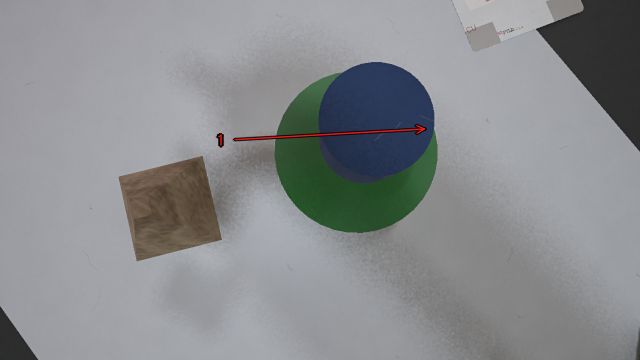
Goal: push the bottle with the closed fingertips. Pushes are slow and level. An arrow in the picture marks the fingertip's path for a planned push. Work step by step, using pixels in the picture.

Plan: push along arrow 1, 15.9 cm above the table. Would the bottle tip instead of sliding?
Center of mass: (346, 165)
Path: (234, 139) to (424, 129)
The push is 15.9 cm up, and the edge of the base is 3.1 cm past the center of mass.
Tipping takes table friction over about 0.2, and most tables have more.
Answer: Yes.
